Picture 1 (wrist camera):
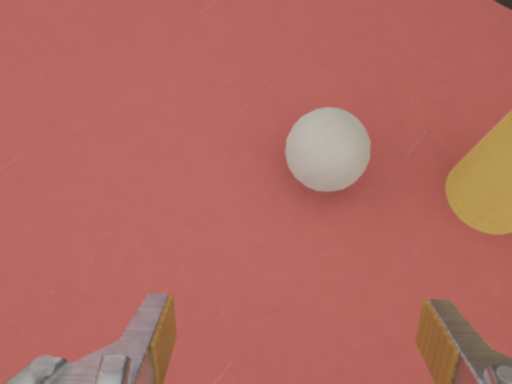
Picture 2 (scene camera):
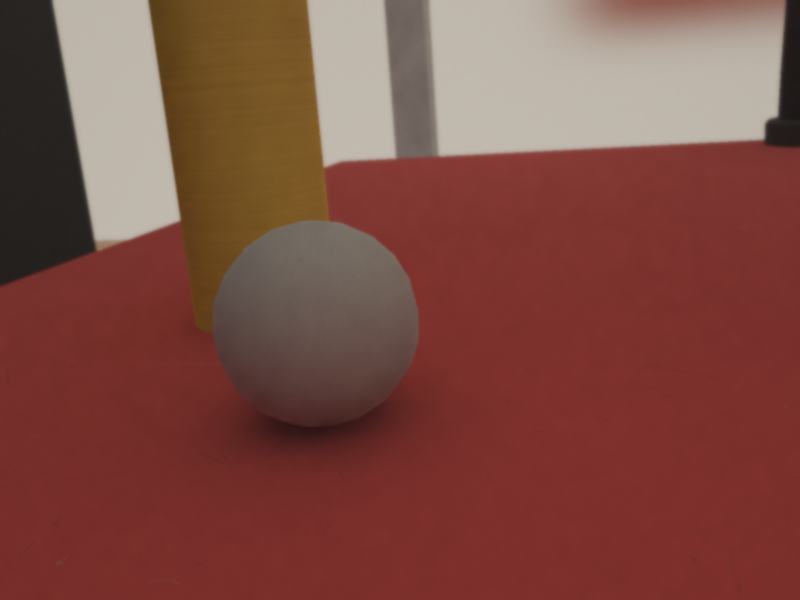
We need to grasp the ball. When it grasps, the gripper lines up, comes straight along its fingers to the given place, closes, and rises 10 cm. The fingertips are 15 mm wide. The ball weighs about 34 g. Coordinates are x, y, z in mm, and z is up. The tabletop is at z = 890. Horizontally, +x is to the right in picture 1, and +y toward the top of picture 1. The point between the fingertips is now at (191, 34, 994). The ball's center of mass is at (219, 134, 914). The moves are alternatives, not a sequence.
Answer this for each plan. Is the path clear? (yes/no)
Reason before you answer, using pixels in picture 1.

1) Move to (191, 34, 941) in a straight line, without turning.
Path of the gripper's tip: (296, 318) to (285, 330)
Height above the table: 104 mm to 51 mm
Nothing is in the way.
Answer: yes

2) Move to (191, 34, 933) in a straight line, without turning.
Path of the gripper's tip: (296, 318) to (284, 332)
Height above the table: 104 mm to 43 mm
Nothing is in the way.
Answer: yes

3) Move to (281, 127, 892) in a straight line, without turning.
Path of the gripper's tip: (296, 318) to (423, 176)
Height above the table: 104 mm to 2 mm
After 117 mm, a finger hits the cylinder at (488, 187).
Answer: no
